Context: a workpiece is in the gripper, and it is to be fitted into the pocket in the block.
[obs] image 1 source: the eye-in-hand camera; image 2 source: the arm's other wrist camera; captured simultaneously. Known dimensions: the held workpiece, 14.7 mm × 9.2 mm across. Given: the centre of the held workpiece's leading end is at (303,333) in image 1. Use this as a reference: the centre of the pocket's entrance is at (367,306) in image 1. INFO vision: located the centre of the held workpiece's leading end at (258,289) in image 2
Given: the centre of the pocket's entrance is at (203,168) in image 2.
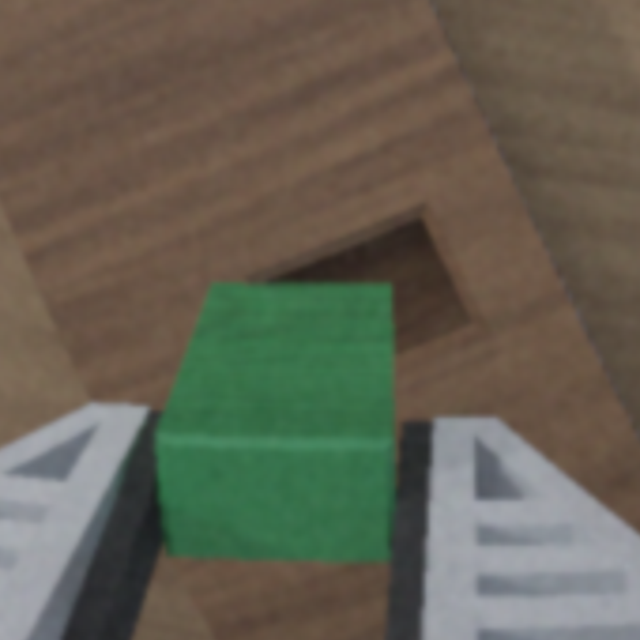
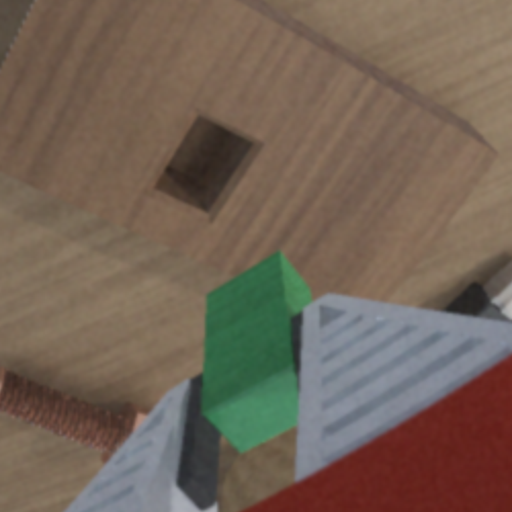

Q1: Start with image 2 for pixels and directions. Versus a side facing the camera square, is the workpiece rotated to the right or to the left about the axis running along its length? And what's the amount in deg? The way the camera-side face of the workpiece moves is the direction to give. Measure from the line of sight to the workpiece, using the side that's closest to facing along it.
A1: Left, 31 deg
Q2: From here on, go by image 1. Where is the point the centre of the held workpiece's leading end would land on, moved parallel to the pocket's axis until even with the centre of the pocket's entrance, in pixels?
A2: (343,254)
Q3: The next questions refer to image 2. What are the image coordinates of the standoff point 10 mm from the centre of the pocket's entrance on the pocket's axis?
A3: (208,192)
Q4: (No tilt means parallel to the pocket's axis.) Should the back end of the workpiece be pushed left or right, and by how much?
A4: Right, 6°
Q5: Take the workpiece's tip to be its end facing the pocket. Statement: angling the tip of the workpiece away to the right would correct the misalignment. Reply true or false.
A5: false
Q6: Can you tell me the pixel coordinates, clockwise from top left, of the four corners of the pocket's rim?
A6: (198,117), (255,146), (208,217), (153,191)
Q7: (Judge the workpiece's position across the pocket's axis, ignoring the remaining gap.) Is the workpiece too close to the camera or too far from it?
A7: Too far
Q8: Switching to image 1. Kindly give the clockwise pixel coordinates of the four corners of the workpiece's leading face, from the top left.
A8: (219,286), (385,288), (387,377), (223,374)
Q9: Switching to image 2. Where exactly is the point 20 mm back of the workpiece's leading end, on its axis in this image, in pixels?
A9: (262,361)
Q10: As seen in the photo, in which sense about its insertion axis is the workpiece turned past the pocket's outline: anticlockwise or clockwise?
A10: clockwise
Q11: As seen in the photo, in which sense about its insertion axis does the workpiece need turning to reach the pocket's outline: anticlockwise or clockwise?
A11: anticlockwise
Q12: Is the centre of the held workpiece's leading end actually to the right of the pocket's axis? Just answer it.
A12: Yes
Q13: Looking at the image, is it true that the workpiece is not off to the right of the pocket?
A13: No
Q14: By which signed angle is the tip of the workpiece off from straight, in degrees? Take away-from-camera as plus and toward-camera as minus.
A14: +6°
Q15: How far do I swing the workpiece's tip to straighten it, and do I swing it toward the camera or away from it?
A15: 6°, toward the camera
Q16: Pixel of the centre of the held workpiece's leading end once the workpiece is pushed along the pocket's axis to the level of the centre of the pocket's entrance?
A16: (229,182)
